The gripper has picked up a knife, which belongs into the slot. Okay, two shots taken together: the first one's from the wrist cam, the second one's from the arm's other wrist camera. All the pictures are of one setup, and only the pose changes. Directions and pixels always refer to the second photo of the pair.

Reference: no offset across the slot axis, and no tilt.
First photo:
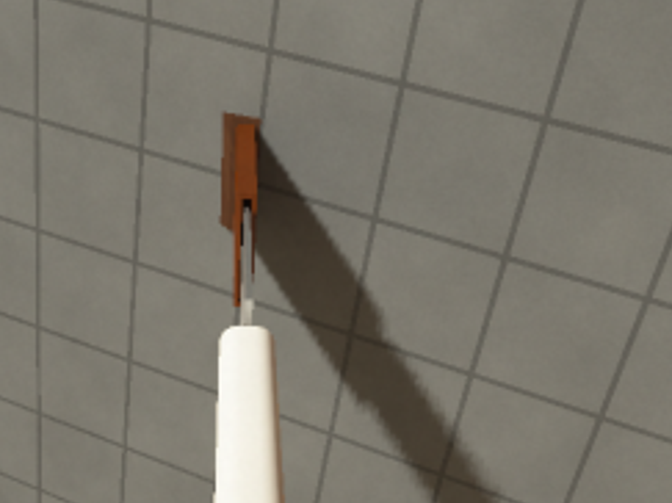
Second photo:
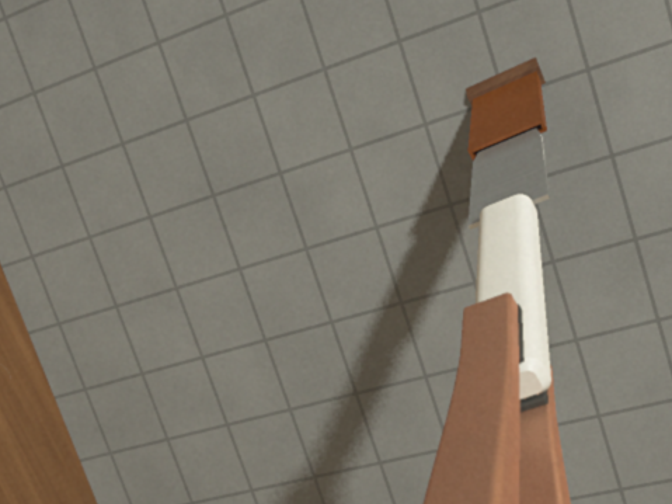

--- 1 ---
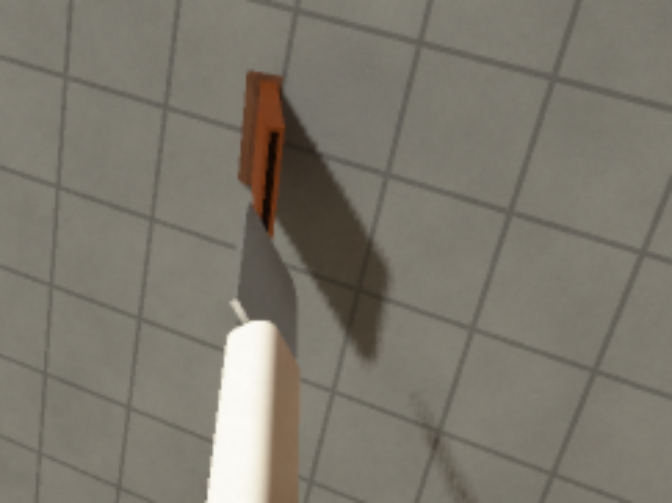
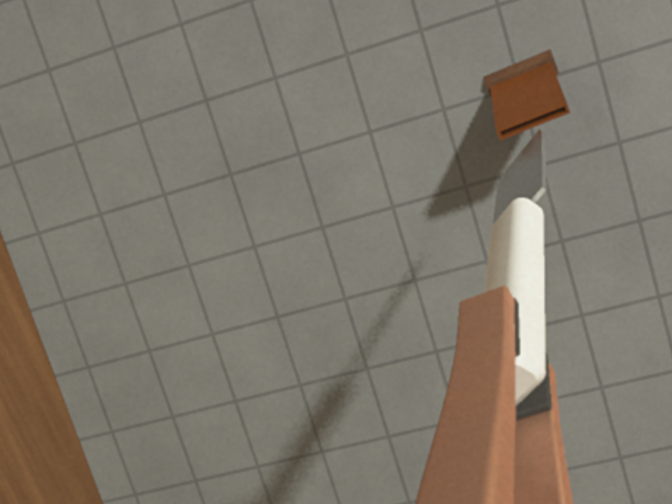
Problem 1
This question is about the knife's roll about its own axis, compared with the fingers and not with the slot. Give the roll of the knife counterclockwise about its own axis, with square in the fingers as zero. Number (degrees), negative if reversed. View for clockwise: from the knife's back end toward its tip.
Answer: 30

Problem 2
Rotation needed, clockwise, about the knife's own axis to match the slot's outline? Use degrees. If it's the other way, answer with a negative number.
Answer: 32
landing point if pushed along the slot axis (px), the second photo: x=516, y=129
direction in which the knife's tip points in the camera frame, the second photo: [0.05, -0.54, 0.84]
